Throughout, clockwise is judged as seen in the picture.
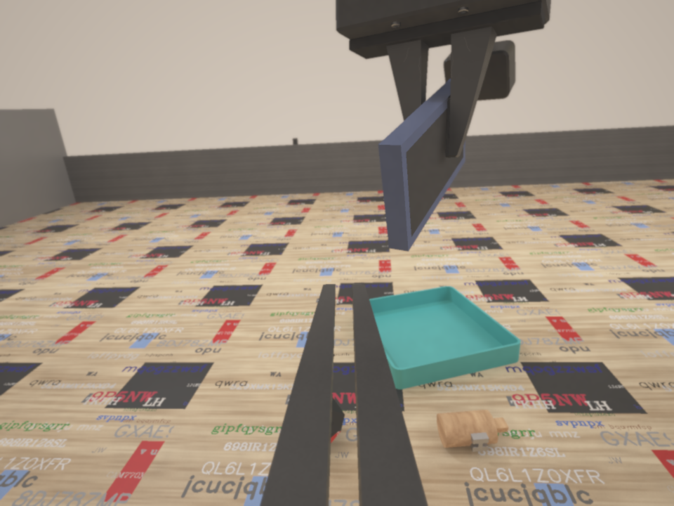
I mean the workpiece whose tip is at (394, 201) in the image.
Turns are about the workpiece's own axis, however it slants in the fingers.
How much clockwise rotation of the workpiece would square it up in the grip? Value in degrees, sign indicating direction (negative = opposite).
-4
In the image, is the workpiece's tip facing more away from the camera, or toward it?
toward
